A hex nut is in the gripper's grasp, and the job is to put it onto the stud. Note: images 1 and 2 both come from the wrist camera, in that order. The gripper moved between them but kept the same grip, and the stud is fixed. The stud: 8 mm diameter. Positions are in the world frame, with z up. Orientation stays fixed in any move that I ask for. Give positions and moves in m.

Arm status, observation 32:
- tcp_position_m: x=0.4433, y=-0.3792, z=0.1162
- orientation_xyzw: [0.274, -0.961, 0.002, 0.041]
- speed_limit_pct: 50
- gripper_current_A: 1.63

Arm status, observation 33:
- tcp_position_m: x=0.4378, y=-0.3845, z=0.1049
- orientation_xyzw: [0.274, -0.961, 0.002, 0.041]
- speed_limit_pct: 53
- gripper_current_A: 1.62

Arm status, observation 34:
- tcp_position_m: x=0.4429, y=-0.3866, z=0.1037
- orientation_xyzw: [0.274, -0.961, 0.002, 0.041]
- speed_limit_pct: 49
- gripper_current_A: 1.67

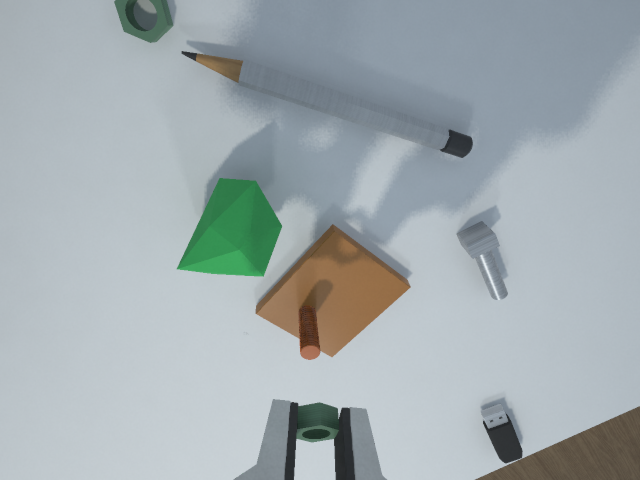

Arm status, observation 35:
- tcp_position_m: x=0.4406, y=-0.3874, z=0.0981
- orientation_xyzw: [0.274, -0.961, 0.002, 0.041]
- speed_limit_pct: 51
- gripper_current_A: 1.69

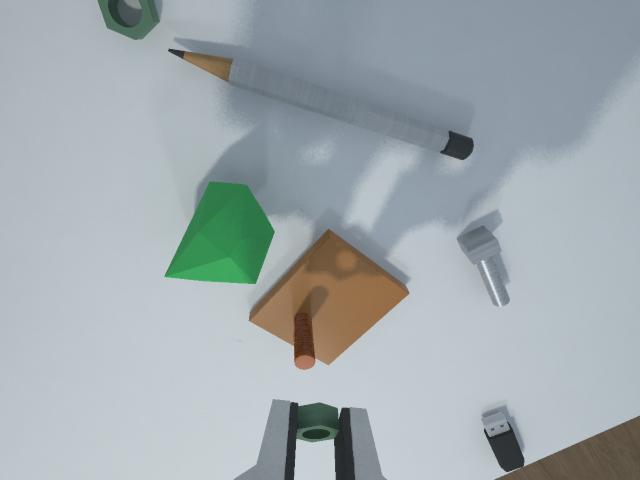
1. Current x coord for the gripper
0.4406
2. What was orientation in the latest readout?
[0.274, -0.961, 0.002, 0.041]
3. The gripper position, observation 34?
x=0.4429, y=-0.3866, z=0.1037
